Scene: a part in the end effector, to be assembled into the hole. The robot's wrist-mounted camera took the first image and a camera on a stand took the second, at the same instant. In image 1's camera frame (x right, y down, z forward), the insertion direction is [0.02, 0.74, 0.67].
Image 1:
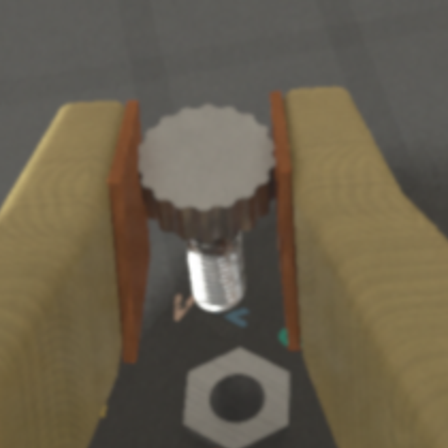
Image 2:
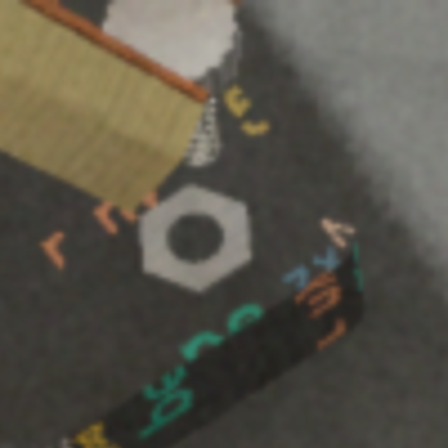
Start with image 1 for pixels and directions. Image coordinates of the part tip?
[218, 290]
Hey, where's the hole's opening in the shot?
[237, 398]
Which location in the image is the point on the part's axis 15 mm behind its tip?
[210, 204]
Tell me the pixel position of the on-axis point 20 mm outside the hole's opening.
[228, 298]
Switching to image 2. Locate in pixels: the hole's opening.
[195, 237]
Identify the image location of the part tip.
[195, 145]
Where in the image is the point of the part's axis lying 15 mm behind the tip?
[178, 68]
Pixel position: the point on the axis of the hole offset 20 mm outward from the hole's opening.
[173, 142]
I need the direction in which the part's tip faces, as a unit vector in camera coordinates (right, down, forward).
[0.03, 0.33, 0.94]
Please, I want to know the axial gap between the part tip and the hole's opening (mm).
19 mm
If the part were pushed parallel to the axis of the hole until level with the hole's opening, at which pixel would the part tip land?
[215, 234]
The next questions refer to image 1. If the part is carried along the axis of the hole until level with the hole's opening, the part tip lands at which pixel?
[227, 383]
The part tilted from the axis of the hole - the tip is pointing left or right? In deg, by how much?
0 degrees
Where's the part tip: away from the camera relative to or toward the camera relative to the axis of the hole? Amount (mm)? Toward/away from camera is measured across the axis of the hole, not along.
Away, 2 mm
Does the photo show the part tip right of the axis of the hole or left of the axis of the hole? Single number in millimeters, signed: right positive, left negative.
-1
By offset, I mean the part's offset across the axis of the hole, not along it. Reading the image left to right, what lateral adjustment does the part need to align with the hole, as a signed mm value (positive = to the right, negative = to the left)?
+1 mm
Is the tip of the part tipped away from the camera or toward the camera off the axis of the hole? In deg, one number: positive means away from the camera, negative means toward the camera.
0
